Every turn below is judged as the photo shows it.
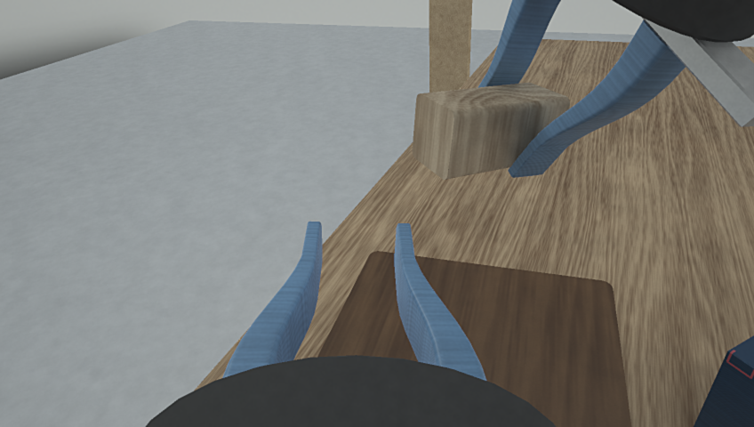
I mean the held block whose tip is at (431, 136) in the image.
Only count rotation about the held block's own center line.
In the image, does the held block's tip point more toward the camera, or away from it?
Toward
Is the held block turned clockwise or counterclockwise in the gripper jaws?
Counterclockwise
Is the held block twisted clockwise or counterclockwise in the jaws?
Counterclockwise
